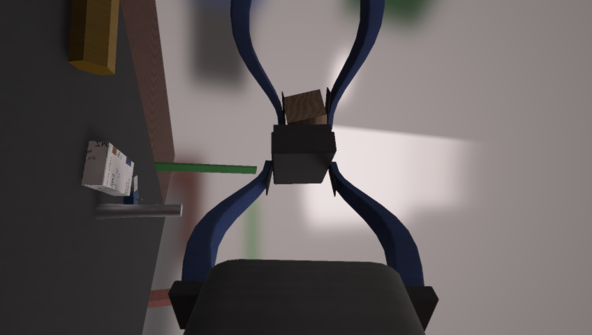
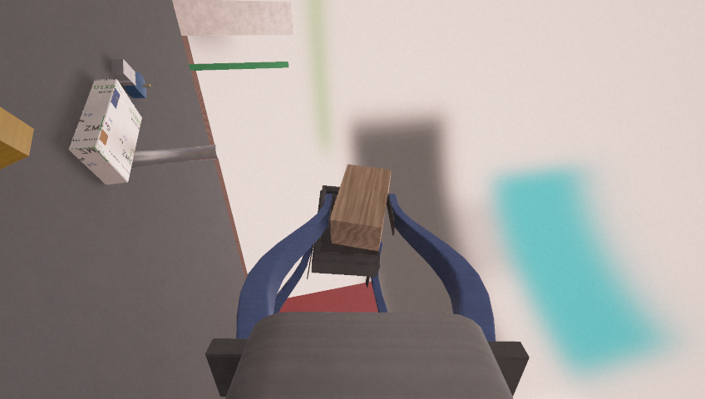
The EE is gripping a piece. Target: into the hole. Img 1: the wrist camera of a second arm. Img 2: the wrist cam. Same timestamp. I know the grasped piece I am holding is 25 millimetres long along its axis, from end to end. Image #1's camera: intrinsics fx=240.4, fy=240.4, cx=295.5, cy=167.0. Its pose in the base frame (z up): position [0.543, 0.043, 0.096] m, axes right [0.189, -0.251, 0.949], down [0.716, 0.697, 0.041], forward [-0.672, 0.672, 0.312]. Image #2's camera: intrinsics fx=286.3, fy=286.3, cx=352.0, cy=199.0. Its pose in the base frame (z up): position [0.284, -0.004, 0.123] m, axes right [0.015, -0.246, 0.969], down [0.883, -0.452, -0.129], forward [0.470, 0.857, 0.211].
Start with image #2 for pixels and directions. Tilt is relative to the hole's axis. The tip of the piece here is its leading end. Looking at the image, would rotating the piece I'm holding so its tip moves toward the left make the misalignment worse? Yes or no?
No
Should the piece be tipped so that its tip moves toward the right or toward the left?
Its tip should move toward the left.
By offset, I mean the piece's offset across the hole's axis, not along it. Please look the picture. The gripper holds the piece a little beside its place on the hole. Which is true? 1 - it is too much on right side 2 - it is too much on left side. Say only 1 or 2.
1
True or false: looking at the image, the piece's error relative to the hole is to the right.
True
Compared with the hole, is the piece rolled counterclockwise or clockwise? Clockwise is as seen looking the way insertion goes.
clockwise
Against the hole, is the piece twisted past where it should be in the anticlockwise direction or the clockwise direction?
clockwise
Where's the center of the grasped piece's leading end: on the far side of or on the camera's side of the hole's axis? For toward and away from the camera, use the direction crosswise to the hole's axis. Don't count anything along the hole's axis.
camera's side
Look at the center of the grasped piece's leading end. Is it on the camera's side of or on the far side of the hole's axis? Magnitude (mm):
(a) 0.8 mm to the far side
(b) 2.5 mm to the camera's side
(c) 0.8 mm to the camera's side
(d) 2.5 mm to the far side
b
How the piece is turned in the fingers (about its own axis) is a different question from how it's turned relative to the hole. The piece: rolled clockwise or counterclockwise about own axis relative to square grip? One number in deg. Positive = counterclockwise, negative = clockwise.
-11
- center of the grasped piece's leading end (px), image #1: (309, 135)
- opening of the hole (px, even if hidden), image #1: (299, 145)
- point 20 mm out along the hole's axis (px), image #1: (298, 125)
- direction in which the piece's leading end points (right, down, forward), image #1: [0.17, 0.91, -0.39]
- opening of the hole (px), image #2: (348, 218)
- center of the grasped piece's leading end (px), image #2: (362, 217)
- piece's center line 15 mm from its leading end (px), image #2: (362, 202)
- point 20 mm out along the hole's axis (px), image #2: (351, 199)
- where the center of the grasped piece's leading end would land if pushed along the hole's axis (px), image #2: (360, 223)
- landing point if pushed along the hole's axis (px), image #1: (310, 142)
